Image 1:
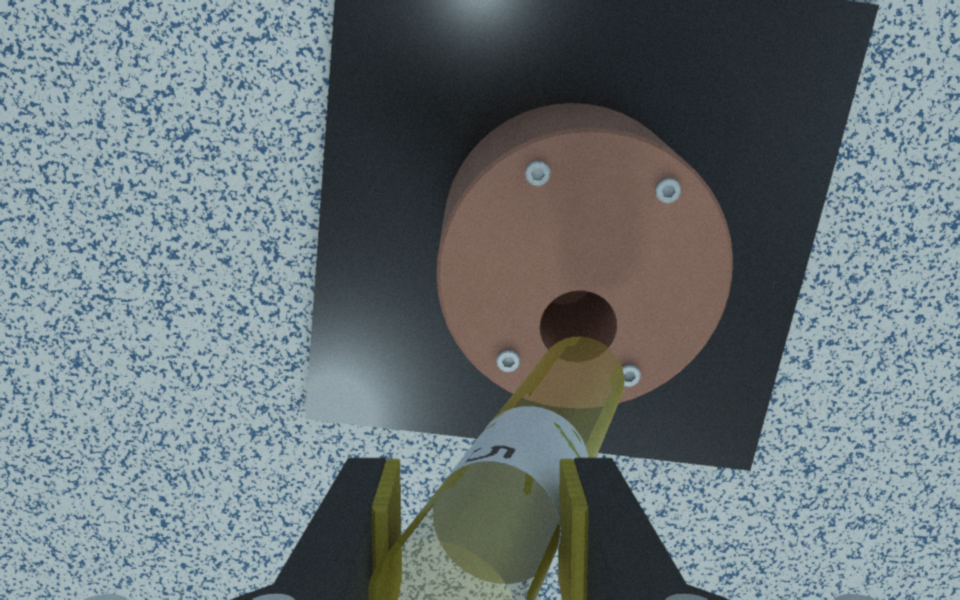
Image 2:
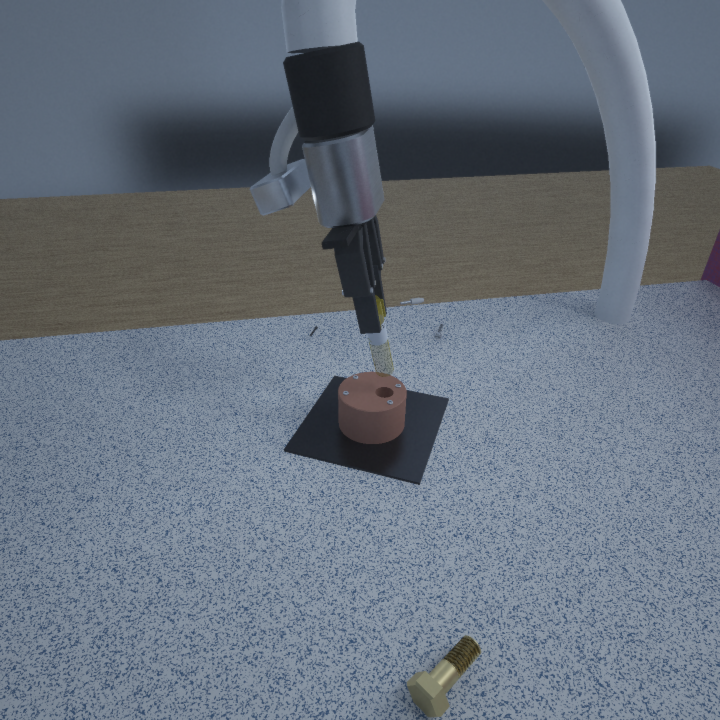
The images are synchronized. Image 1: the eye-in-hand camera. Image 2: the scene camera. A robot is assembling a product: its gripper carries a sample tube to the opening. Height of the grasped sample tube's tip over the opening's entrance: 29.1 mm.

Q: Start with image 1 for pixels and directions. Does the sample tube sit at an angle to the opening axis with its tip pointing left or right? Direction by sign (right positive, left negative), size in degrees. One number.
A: 14
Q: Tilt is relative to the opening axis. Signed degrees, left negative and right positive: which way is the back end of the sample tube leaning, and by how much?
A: -14°
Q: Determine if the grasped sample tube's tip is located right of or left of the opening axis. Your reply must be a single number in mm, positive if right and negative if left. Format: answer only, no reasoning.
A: -2.3
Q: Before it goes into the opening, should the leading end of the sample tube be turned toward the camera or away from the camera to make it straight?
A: toward
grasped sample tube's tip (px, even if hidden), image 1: (581, 377)
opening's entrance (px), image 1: (578, 326)
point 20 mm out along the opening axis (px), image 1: (587, 359)
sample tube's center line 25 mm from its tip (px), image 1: (559, 415)
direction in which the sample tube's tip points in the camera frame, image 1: [0.28, -0.21, 0.93]
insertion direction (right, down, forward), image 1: [0.00, -0.35, 0.94]
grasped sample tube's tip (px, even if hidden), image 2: (384, 370)
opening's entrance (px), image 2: (384, 392)
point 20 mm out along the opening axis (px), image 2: (384, 376)
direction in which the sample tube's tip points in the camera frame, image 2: [0.18, 0.65, 0.74]
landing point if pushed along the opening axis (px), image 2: (384, 393)
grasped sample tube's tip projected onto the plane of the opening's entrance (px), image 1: (569, 327)
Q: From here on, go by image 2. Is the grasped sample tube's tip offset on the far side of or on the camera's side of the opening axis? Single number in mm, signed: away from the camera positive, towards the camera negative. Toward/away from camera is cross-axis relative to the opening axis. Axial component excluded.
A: -2.3
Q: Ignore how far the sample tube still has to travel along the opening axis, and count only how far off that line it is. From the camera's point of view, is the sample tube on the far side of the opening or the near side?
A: The near side
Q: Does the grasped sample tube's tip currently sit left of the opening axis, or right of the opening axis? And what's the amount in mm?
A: 0.3 mm left
